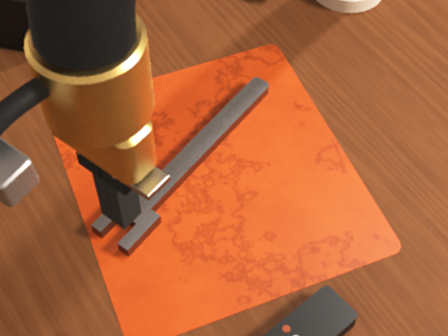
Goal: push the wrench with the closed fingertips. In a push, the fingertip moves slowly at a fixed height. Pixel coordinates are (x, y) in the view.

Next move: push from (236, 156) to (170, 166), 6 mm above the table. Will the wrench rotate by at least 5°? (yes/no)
no

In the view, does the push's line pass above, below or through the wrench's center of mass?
Through it
